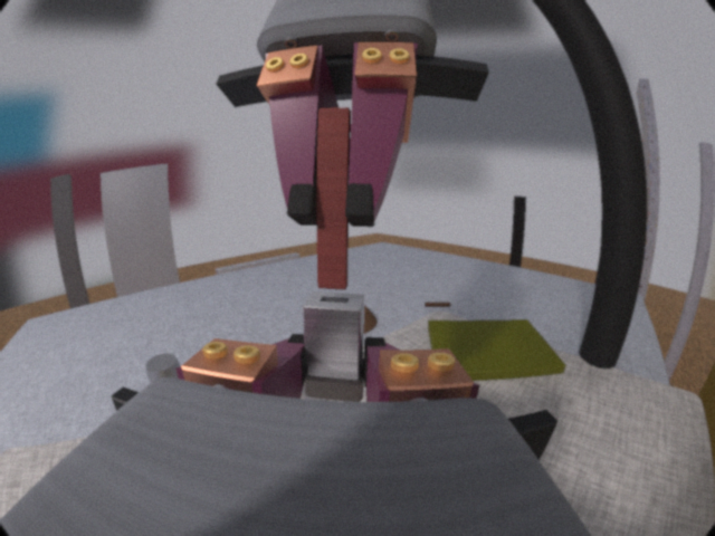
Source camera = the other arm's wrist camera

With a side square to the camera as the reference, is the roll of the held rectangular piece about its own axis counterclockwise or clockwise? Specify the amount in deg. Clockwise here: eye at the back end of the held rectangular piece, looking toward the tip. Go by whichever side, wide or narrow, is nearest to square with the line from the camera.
Clockwise, 11.5°
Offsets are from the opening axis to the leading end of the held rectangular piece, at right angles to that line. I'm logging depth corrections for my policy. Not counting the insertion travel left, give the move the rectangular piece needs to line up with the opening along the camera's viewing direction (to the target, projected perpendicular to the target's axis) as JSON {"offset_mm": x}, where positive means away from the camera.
{"offset_mm": 2.4}
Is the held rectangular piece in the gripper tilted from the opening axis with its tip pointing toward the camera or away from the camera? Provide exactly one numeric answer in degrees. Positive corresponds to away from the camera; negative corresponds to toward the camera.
0.4
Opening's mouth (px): [334, 299]
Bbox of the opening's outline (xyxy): [319, 296, 349, 303]
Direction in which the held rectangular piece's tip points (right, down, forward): [-0.02, 0.96, 0.27]
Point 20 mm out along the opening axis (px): [334, 240]
